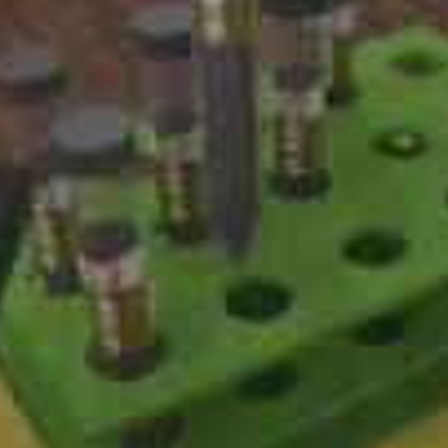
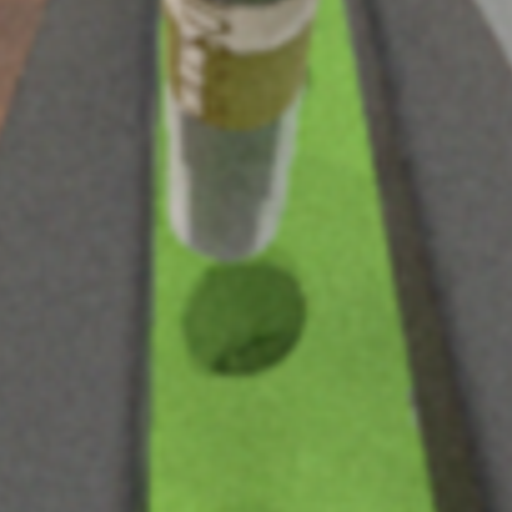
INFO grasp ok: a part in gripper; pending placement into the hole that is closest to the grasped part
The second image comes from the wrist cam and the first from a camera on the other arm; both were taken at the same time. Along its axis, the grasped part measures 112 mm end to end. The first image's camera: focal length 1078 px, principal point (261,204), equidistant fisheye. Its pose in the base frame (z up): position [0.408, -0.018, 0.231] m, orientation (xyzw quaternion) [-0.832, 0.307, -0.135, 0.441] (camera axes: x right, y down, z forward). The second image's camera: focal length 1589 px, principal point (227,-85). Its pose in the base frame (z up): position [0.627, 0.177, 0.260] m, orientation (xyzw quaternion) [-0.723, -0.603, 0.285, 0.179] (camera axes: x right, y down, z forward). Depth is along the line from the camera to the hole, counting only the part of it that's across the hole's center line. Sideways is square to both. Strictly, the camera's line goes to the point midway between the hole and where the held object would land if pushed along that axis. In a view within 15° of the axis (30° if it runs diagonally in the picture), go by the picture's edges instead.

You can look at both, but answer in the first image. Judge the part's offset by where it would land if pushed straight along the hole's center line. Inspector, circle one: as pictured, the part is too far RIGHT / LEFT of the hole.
Left

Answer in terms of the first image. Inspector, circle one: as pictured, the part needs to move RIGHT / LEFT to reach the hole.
Right

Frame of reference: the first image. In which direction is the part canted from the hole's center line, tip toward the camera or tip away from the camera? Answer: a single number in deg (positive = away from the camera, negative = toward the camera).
-15

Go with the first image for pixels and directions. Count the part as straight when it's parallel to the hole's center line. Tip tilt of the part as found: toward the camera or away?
As found, the tip is tilted 15° toward the camera.

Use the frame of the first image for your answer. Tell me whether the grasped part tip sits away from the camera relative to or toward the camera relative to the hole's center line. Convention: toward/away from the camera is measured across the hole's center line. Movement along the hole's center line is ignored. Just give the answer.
toward

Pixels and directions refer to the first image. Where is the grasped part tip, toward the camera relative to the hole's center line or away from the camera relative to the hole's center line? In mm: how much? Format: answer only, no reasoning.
toward, 2.6 mm

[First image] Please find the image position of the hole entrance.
(257,294)

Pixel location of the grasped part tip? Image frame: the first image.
(238,264)

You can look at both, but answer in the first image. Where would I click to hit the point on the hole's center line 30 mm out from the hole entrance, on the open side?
(251,196)

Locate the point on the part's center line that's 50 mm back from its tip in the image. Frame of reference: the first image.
(226,62)

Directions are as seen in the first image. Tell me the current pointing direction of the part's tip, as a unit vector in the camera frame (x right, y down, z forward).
[0.05, 0.94, 0.34]

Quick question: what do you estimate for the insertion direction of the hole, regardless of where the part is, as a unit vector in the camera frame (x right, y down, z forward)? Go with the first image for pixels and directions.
[0.05, 0.82, 0.57]

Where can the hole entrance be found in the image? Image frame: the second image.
(241,310)

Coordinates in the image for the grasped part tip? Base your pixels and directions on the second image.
(223,238)

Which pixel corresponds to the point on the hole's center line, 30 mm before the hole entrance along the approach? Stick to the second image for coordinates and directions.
(194,210)

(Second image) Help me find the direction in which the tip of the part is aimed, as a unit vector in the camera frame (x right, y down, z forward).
[-0.03, 0.50, 0.87]

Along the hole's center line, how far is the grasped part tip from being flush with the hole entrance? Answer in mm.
12.1 mm

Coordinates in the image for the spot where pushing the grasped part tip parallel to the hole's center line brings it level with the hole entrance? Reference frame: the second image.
(240,276)

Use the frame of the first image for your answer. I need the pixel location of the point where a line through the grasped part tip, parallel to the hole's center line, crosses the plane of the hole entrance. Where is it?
(240,302)

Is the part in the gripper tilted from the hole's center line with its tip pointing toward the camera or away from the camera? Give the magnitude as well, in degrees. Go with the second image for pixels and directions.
away, 12°

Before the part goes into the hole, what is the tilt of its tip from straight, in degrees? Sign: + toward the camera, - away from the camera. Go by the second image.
-12°

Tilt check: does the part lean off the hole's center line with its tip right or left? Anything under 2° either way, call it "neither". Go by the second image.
left
